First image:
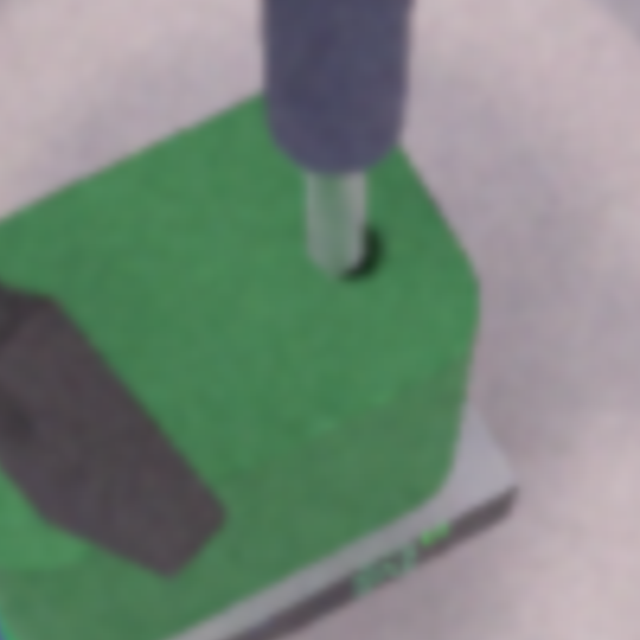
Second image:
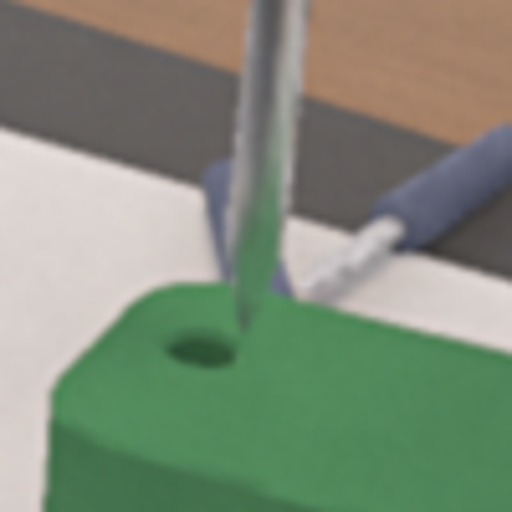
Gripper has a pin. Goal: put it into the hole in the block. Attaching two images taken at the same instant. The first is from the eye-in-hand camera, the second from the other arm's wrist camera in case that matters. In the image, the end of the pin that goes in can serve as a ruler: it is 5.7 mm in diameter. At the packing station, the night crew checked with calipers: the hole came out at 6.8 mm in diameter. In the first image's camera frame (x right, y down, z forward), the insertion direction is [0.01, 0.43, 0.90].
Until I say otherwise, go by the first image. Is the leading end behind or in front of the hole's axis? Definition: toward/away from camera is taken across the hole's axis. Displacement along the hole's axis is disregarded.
In front
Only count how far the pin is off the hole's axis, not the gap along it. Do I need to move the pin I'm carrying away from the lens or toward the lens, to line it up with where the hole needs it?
I need to move it away from the lens.
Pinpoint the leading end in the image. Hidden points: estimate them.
(334, 275)
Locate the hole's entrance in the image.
(352, 247)
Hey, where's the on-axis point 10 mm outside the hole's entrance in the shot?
(353, 212)
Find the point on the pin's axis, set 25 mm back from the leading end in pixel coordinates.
(335, 182)
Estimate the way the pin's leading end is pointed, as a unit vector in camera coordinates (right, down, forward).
[0.01, 0.43, 0.90]
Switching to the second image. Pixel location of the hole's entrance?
(203, 347)
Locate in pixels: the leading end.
(245, 331)
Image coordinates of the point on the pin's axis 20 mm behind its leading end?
(265, 145)
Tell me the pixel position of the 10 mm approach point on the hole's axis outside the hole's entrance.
(212, 256)
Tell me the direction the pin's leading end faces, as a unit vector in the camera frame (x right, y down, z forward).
[-0.07, 0.95, 0.31]
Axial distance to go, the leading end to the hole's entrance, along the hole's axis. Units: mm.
1.7 mm
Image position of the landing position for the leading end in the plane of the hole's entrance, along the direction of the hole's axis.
(243, 346)
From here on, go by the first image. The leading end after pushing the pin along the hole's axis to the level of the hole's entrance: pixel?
(334, 280)
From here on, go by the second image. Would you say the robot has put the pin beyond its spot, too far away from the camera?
Yes
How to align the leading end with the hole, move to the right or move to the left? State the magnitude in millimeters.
Left, 4.0 mm
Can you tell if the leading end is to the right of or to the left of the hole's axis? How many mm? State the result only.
Right, 4.0 mm
